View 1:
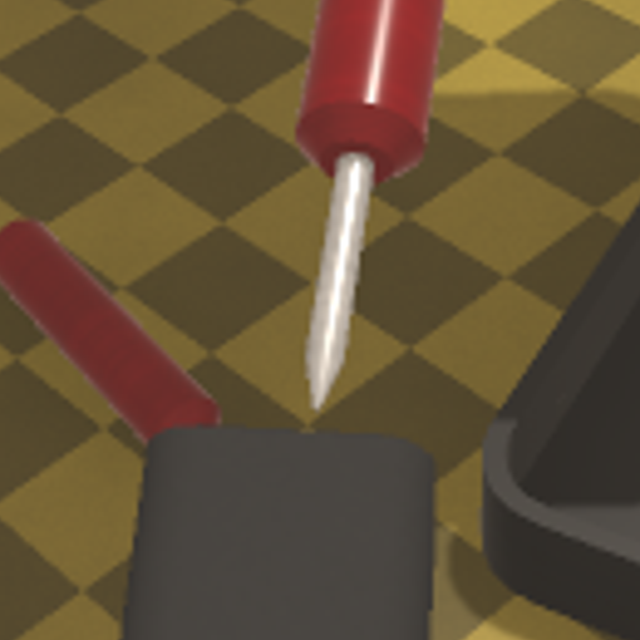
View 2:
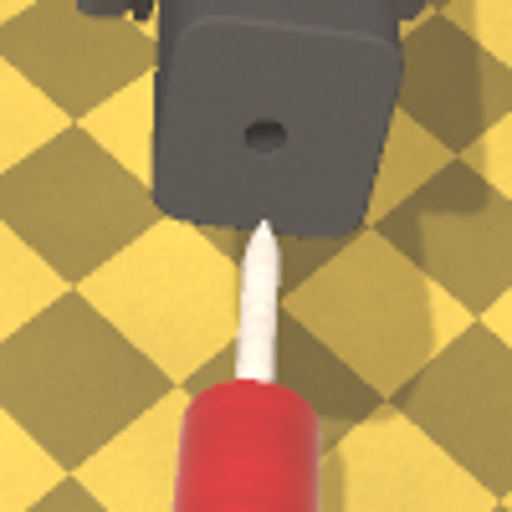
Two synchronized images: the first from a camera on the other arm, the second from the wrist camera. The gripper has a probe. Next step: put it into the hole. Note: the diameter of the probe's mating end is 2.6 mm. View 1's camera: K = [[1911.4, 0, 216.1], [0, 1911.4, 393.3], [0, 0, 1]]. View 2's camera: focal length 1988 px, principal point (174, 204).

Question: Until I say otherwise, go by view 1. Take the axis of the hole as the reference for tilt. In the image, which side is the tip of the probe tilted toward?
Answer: Left

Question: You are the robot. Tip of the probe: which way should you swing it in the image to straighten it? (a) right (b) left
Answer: a

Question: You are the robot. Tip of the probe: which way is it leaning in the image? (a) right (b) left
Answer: b

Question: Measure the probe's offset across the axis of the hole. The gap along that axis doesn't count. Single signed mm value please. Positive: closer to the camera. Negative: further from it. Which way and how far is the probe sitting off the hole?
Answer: -1.9

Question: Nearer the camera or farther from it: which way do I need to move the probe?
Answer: Nearer the camera.

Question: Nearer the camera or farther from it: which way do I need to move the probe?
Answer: Nearer the camera.
